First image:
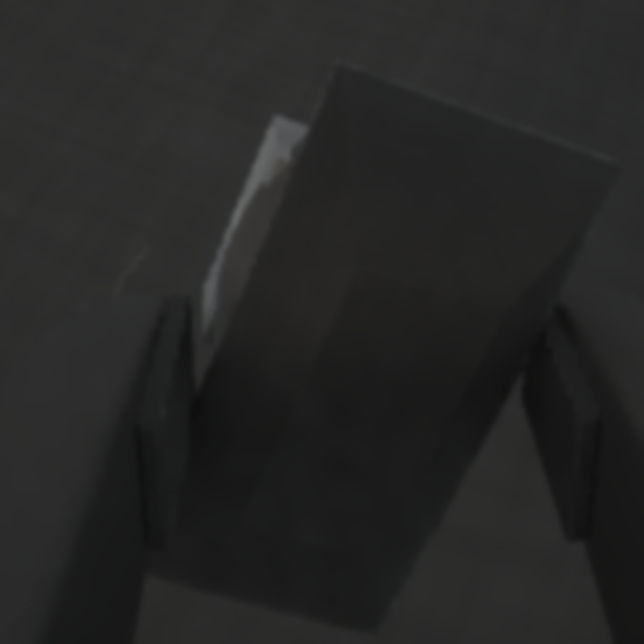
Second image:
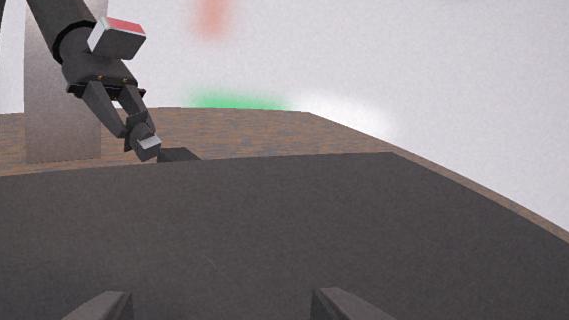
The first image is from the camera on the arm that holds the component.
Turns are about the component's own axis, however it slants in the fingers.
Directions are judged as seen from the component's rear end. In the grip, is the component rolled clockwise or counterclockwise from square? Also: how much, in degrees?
Clockwise, 22.5°
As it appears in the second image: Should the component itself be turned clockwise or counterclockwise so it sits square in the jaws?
Clockwise
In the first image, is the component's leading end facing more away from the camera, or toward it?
Away
